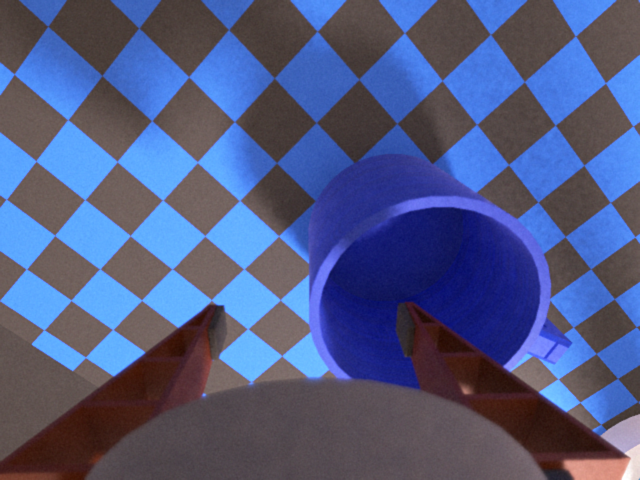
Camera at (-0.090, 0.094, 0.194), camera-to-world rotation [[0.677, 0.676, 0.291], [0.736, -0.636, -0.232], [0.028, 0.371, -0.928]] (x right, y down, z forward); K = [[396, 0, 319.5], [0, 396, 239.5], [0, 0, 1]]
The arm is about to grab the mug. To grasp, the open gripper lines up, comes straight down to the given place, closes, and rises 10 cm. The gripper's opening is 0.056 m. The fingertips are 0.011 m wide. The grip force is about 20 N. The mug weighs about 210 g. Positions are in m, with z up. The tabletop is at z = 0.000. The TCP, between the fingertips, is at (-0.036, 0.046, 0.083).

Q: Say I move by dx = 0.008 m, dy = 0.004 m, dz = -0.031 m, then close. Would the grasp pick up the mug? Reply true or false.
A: true
